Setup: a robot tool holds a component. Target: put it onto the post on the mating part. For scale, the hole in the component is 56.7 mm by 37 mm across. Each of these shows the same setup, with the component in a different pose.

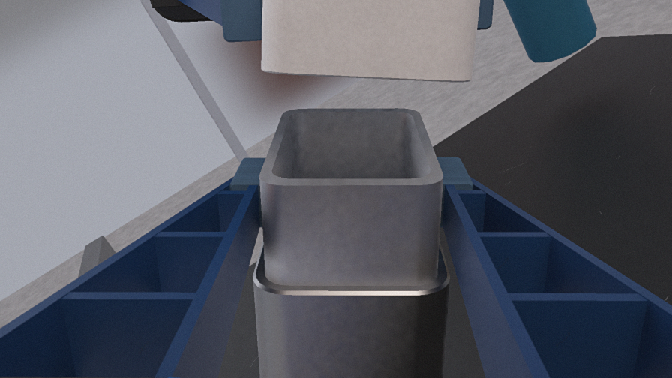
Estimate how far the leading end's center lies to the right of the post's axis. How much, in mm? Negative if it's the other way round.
1

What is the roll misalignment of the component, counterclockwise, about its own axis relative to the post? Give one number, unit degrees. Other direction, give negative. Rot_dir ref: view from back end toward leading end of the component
6

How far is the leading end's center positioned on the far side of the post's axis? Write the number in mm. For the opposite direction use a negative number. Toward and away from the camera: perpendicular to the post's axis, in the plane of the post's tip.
3

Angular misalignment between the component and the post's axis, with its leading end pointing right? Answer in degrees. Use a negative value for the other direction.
-3

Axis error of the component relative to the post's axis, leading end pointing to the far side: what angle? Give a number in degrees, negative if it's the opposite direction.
-8
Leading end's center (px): (353, 67)
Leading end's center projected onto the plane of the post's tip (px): (353, 135)
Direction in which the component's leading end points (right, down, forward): [-0.05, 0.97, 0.25]

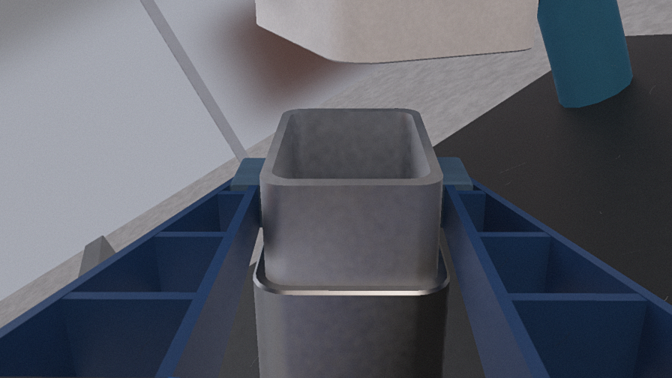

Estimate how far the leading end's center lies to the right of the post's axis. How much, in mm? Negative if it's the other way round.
6

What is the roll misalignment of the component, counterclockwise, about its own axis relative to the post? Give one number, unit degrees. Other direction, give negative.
23

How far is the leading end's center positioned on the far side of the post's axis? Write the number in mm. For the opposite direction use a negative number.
-3

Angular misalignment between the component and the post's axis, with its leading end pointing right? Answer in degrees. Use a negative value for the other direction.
0

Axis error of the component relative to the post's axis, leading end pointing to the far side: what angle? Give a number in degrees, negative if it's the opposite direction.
0
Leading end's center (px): (378, 33)
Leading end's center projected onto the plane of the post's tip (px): (376, 144)
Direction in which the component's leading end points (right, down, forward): [0.01, 0.93, 0.38]

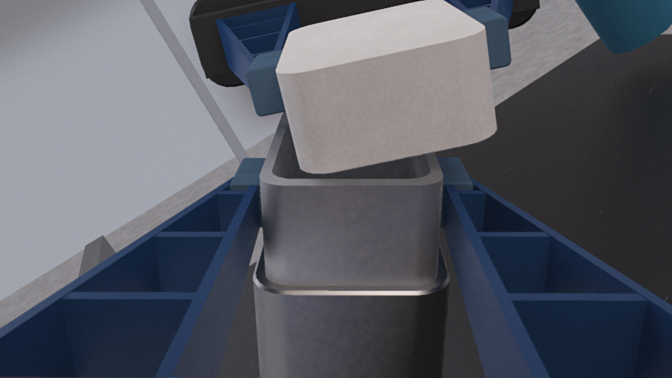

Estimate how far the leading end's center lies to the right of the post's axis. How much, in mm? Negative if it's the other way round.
8

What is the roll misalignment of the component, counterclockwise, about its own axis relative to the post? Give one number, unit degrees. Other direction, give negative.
2

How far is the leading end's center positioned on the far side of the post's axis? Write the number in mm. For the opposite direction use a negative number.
5

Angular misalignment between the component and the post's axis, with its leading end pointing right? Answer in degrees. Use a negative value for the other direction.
11

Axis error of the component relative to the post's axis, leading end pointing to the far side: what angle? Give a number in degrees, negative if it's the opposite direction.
1
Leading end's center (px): (387, 116)
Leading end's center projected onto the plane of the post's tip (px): (386, 133)
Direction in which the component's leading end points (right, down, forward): [0.21, 0.90, 0.38]

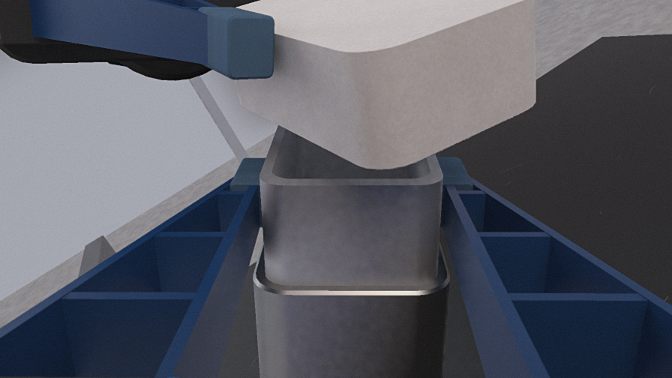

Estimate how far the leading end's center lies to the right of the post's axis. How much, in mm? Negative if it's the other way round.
5

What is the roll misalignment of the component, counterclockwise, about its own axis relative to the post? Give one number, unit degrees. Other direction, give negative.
34

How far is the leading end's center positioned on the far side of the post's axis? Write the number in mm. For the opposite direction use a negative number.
-8

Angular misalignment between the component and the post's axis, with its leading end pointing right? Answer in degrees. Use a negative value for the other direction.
9

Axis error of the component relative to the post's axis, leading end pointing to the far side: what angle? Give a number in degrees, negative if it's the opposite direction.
6
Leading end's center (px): (373, 100)
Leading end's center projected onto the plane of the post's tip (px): (372, 151)
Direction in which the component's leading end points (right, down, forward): [0.16, 0.87, 0.47]
